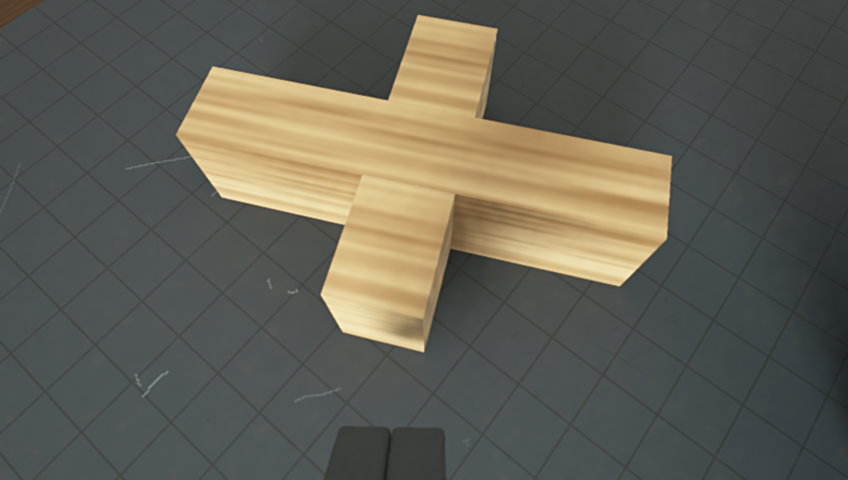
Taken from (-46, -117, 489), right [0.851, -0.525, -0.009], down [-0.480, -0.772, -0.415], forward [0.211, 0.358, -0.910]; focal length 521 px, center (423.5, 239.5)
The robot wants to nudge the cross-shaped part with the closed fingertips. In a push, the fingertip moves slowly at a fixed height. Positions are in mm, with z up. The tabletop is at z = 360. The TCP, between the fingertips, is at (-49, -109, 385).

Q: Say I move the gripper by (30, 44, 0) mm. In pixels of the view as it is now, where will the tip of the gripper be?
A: (408, 196)

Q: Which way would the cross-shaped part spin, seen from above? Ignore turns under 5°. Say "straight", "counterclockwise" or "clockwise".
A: straight

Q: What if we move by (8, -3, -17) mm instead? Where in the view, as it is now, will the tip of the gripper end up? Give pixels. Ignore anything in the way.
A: (434, 442)

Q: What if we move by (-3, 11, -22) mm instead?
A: (362, 416)

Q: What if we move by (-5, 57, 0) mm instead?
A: (242, 226)

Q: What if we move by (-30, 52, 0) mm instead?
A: (144, 296)
